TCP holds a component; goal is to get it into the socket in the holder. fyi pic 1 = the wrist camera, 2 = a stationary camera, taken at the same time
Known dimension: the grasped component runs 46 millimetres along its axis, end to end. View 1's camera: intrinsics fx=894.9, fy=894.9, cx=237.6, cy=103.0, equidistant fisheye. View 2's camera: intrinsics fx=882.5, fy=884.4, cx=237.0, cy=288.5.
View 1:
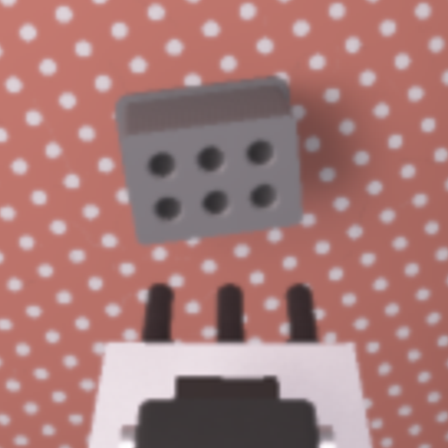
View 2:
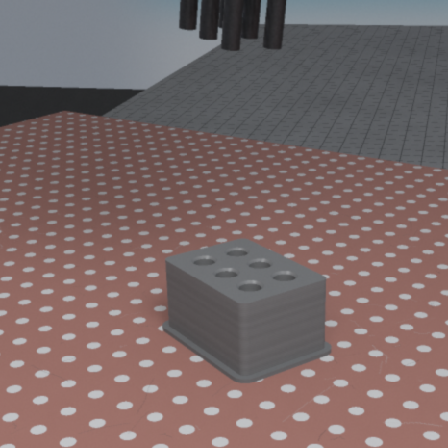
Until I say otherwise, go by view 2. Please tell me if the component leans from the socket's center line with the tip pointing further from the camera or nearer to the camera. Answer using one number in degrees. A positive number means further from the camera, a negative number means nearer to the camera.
3

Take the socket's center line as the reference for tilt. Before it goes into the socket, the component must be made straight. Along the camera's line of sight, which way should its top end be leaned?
Away from the camera

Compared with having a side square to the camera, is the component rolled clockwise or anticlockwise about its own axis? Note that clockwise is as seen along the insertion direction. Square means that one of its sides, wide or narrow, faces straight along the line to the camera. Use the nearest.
Anticlockwise

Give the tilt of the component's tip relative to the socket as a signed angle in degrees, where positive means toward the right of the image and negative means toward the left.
-6°

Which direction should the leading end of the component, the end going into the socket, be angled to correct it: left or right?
right

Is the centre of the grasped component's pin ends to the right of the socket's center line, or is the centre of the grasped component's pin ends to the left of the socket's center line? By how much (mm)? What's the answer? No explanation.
2.8 mm left

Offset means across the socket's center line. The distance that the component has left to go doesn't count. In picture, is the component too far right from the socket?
No

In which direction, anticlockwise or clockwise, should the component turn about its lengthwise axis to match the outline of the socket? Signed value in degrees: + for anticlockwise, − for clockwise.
5

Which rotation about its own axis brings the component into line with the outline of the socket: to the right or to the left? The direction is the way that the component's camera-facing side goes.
Right

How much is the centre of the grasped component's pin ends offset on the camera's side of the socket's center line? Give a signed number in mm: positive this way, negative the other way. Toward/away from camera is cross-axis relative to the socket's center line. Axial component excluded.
5.1

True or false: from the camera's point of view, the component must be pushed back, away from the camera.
True
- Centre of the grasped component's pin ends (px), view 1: (229, 321)
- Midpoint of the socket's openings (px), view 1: (214, 182)
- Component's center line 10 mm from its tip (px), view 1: (229, 358)
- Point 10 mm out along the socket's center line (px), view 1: (218, 200)
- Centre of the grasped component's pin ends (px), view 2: (228, 37)
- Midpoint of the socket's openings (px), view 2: (243, 268)
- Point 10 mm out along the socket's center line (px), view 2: (242, 236)
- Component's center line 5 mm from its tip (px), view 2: (230, 17)
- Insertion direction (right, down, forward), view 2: [0.02, 0.92, 0.40]
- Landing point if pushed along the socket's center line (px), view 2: (233, 275)
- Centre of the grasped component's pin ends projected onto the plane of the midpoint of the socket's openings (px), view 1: (201, 164)

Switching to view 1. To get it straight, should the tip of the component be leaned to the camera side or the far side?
Lean it 3° to the far side.

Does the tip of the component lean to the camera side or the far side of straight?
It leans to the camera side, by 3°.
